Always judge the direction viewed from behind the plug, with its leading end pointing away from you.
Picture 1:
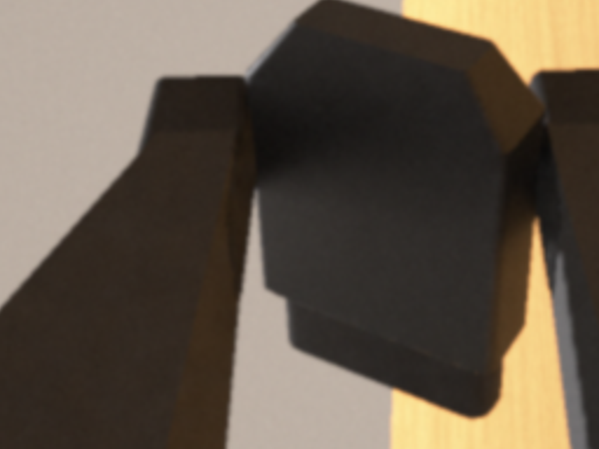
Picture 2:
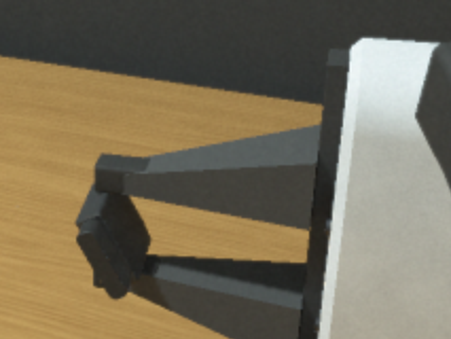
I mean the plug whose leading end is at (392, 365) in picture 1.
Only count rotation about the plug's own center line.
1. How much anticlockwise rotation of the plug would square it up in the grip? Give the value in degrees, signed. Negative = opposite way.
+30
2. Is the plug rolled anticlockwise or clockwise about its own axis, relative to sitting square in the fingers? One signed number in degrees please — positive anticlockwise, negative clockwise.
-30
